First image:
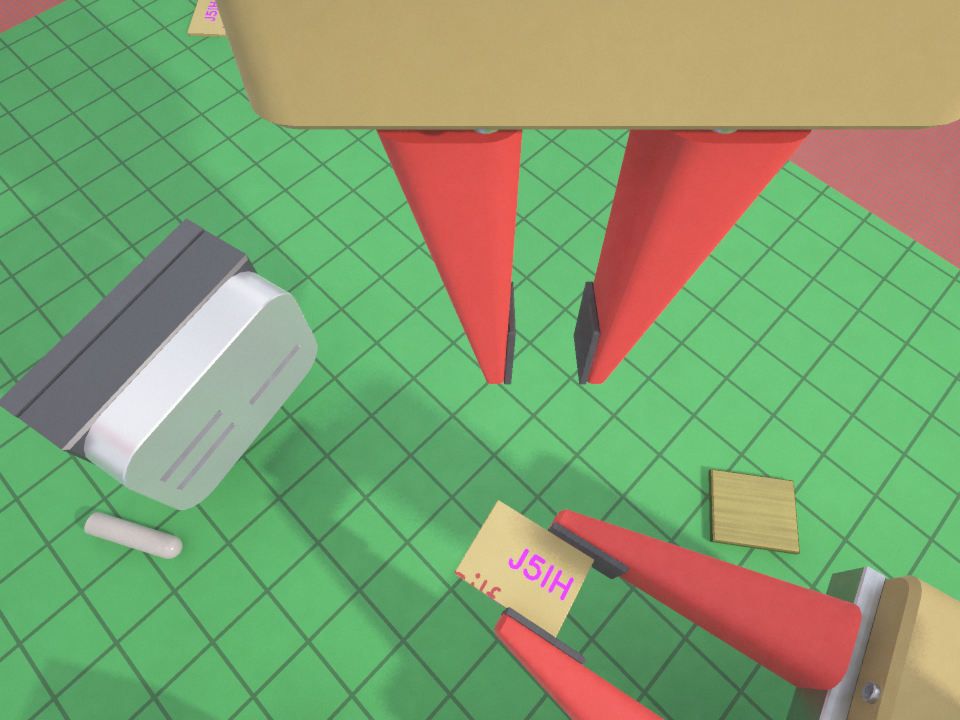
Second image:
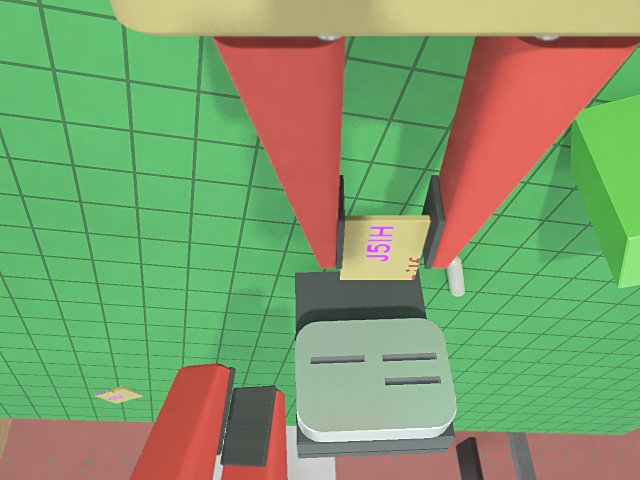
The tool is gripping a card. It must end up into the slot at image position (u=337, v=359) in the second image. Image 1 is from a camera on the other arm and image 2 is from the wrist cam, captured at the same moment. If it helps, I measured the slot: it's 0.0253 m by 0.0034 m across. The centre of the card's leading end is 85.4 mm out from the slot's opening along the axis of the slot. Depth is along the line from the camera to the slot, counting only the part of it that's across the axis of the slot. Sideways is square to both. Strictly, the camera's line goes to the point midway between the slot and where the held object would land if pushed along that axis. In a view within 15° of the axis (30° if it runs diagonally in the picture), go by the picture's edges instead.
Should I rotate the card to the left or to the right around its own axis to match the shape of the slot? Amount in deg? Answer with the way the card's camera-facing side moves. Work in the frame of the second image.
2° right
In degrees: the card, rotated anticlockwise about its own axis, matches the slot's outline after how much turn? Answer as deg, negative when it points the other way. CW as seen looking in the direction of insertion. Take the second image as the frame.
2
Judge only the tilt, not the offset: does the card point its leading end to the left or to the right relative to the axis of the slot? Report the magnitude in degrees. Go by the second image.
0°
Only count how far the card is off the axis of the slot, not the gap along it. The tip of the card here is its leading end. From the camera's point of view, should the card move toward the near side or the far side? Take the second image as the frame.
Toward the far side.
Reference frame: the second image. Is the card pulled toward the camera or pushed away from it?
pulled
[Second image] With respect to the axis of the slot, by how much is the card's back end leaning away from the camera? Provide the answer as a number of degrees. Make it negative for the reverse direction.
0
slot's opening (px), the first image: (275, 373)
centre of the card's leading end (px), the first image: (476, 535)
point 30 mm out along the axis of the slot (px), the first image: (347, 419)
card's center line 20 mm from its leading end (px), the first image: (536, 574)
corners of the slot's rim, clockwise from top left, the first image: (298, 342), (300, 347), (252, 405), (248, 402)
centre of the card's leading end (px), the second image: (376, 277)
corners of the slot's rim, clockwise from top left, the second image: (310, 357), (364, 355), (365, 362), (310, 364)
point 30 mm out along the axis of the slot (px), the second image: (339, 331)
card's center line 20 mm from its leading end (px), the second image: (382, 242)
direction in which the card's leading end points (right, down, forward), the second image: [0.00, 0.57, 0.82]
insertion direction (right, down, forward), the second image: [0.00, 0.57, 0.82]
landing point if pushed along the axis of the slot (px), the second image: (360, 374)
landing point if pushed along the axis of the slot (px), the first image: (248, 389)
